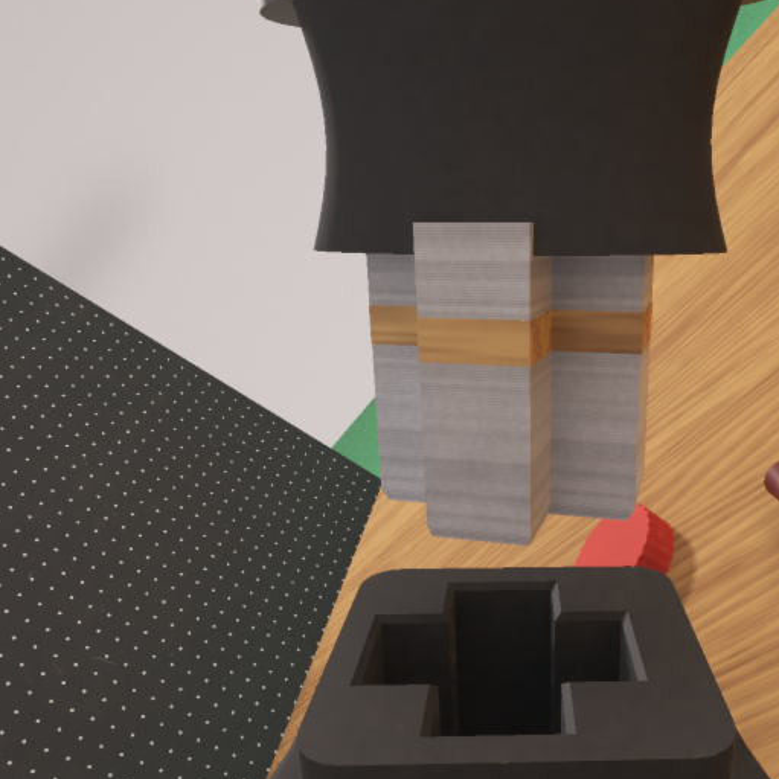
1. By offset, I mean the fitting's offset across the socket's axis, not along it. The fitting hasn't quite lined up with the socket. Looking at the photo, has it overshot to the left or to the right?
It has overshot to the right.
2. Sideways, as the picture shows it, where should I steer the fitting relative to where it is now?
Further left
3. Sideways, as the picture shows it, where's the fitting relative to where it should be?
Too far right
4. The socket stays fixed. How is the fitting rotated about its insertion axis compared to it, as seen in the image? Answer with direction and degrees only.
clockwise 14.9 degrees
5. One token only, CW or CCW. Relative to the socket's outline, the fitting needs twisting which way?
CCW
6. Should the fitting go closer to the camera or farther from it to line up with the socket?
Farther
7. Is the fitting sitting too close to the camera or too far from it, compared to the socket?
Too close
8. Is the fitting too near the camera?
Yes
